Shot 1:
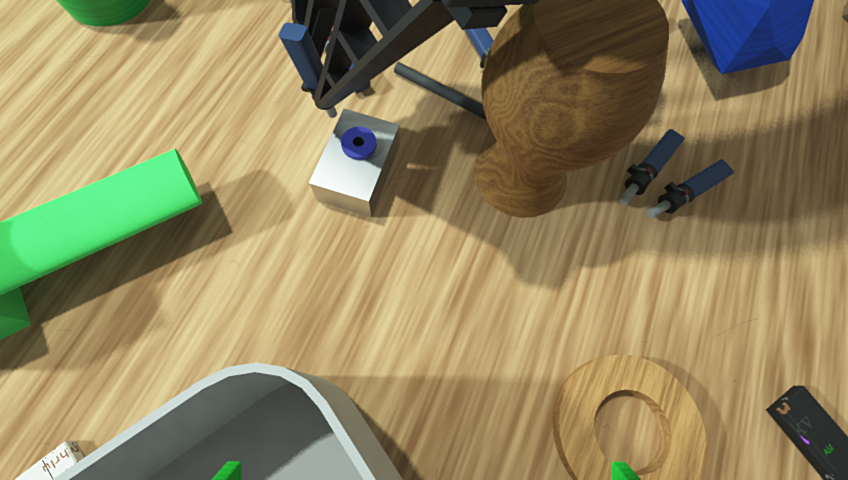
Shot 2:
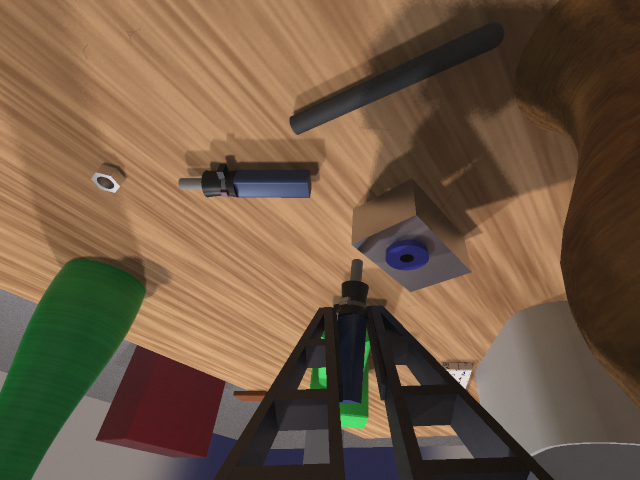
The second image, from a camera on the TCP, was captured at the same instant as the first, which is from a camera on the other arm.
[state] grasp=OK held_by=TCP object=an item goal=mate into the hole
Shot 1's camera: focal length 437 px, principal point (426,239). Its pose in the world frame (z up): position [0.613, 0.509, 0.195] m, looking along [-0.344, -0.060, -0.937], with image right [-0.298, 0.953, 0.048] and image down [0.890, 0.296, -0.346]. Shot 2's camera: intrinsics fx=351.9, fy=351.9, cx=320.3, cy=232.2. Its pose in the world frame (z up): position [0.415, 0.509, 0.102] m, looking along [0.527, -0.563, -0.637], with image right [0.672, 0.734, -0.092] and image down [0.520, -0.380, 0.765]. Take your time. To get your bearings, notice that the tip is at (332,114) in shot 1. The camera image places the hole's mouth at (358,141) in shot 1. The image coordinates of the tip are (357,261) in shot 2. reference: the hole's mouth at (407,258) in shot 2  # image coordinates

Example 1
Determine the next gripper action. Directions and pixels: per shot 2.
Tilt the item's back end 3.4° to the right and 7.0° nearer to the camera, pivoting on its tip. Move the item 19.0 mm to the right and 1.1 mm nearer to the camera. Then slide it straight in.
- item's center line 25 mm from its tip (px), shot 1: (315,78)
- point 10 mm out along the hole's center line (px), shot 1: (356,128)
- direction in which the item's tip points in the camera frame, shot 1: [0.09, 0.32, 0.94]
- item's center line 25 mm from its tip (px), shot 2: (351,323)
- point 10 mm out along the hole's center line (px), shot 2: (408,280)
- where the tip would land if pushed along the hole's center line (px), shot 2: (357,260)
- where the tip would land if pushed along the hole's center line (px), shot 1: (332,114)
